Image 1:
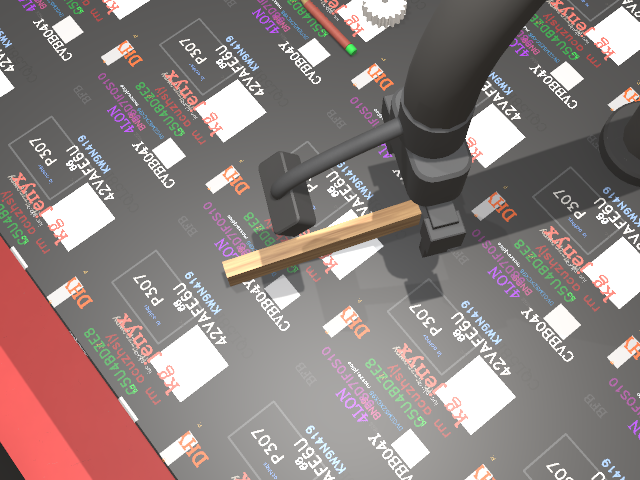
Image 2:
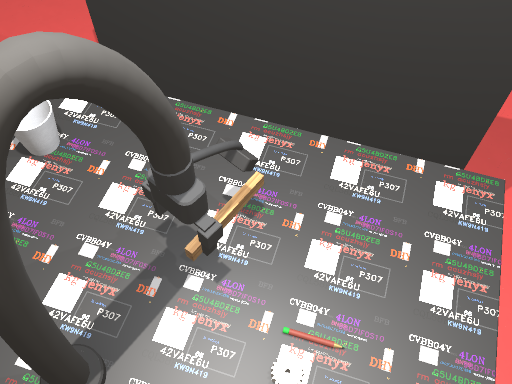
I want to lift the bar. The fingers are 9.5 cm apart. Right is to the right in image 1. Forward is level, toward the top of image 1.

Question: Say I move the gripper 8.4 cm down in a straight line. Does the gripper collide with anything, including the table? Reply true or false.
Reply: true
